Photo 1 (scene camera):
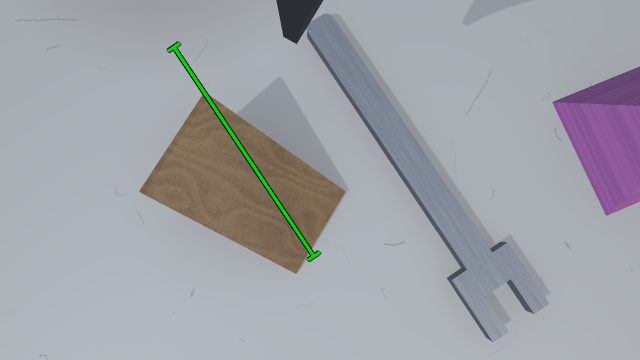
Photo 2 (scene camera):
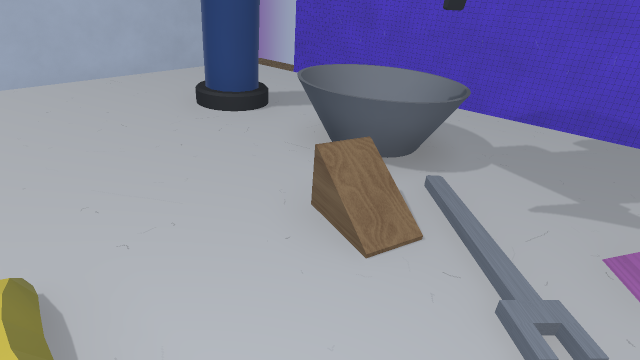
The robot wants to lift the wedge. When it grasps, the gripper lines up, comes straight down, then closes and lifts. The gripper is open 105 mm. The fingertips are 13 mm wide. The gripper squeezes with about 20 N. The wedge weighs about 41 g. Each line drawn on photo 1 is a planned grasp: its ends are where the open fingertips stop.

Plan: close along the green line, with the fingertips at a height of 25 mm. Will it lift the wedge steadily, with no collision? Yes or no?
No
